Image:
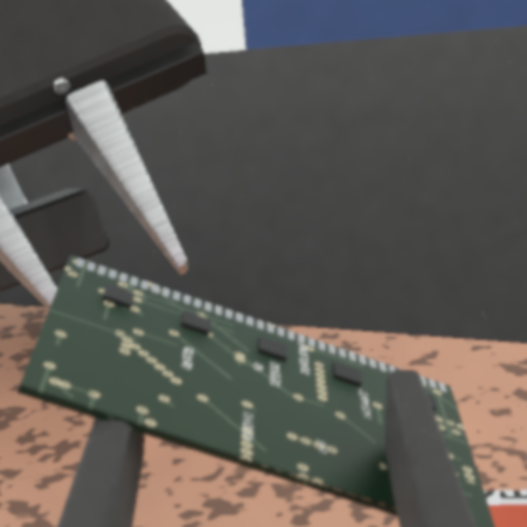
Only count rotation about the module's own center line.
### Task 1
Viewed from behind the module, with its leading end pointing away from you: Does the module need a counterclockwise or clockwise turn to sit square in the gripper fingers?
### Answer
Counterclockwise
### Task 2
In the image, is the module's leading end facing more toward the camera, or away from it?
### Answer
Away
